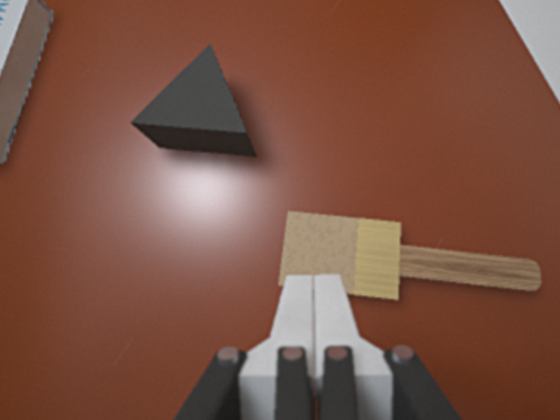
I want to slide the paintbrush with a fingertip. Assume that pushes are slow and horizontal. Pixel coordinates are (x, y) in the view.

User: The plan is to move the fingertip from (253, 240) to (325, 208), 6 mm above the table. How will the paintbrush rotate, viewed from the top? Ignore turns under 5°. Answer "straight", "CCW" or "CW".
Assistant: CW

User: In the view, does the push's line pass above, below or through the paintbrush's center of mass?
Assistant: Above it

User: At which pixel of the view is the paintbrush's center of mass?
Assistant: (385, 259)

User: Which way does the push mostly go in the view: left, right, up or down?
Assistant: right
